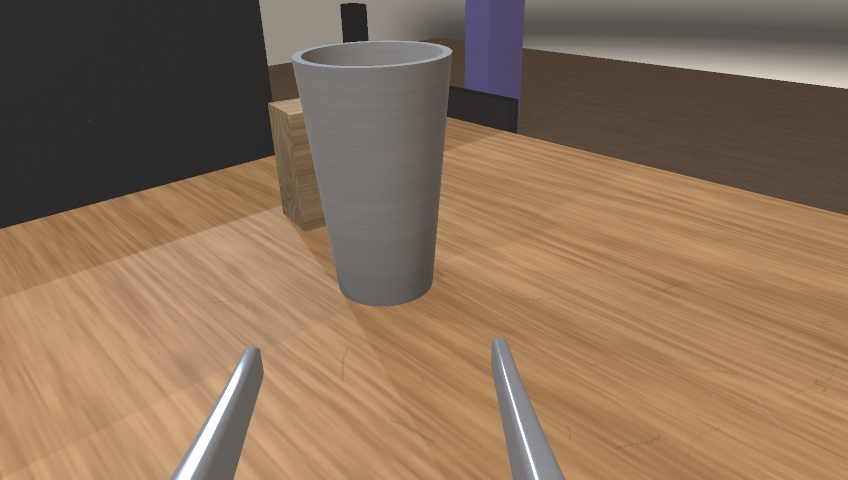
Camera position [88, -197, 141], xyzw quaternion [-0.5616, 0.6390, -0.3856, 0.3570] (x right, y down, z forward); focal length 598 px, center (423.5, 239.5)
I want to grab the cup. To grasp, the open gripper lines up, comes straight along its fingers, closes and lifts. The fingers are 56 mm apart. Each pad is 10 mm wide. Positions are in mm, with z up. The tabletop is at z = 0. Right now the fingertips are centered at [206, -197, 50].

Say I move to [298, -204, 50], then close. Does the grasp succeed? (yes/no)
no
